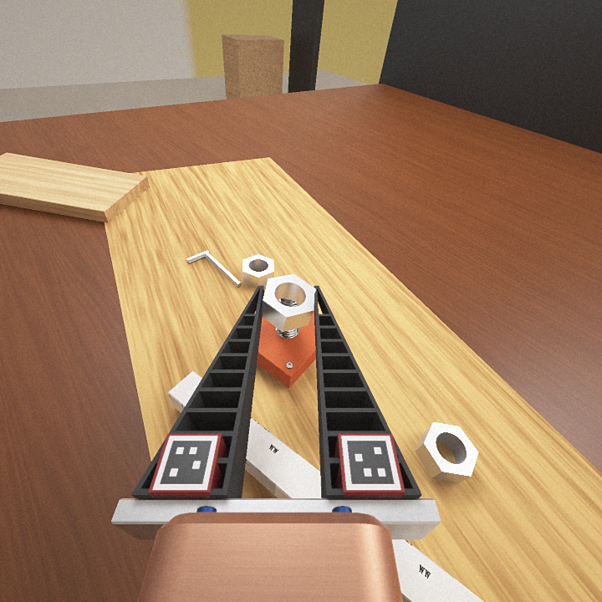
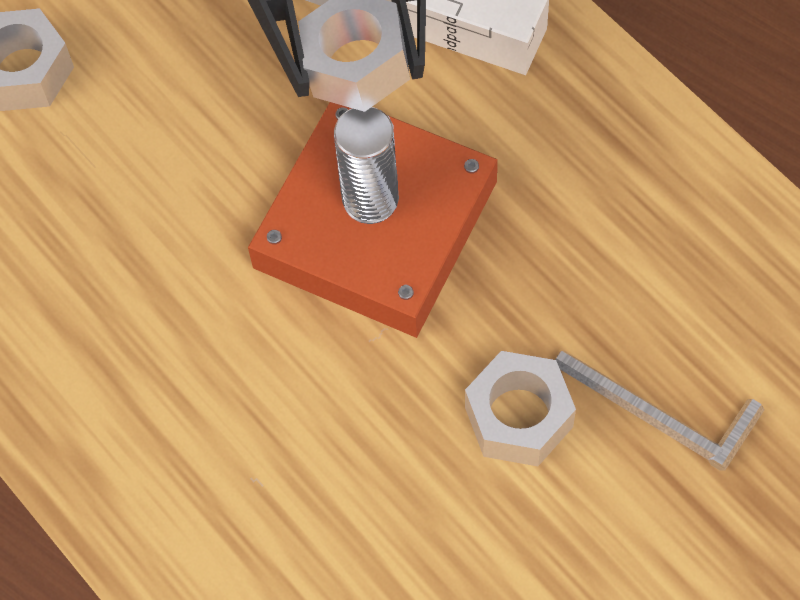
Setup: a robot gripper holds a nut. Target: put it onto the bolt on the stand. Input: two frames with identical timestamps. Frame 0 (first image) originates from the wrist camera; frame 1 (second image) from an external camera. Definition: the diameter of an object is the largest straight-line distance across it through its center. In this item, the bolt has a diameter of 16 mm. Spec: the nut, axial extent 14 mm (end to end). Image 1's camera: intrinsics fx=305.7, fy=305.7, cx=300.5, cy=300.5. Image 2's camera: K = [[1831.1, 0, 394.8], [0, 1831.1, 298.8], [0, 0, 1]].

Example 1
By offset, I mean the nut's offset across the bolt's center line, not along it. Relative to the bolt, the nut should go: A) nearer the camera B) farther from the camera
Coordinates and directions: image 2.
A
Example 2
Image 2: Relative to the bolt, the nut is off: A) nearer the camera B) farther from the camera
B
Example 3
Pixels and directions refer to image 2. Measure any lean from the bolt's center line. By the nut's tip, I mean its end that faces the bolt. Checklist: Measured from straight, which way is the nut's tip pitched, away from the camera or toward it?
The tip is pitched 4° toward the camera.
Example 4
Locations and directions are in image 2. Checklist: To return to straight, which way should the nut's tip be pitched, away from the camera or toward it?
The tip should be pitched 4° away from the camera.
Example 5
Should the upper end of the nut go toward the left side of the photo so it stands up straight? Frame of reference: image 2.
No
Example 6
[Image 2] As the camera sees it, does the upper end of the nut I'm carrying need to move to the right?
Yes
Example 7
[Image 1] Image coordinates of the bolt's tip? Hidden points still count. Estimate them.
[291, 289]
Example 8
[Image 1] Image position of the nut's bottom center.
[286, 310]
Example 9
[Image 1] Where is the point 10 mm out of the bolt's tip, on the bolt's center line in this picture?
[292, 277]
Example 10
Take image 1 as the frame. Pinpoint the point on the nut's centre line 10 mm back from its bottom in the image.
[289, 298]
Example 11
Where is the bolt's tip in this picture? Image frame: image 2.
[363, 130]
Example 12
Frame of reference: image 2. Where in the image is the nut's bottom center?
[358, 65]
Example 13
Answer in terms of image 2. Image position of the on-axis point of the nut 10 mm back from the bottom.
[352, 43]
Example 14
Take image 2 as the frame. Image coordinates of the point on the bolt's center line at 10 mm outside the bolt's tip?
[361, 111]
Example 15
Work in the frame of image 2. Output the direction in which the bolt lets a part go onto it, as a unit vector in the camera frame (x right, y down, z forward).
[0.03, 0.41, 0.91]
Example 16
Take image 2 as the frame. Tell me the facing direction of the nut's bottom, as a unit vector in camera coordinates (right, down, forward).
[0.15, 0.46, 0.87]
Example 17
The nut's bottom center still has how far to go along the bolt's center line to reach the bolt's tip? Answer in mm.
2 mm
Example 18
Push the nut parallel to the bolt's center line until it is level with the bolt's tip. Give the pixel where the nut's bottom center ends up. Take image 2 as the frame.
[359, 69]
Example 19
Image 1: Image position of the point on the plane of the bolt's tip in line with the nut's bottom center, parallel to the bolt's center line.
[285, 312]
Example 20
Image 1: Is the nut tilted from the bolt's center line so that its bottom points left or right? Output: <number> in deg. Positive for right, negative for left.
-6
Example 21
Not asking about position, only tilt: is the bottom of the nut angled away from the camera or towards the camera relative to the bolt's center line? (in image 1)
away
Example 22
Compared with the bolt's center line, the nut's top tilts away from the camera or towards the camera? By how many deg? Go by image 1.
4 deg towards
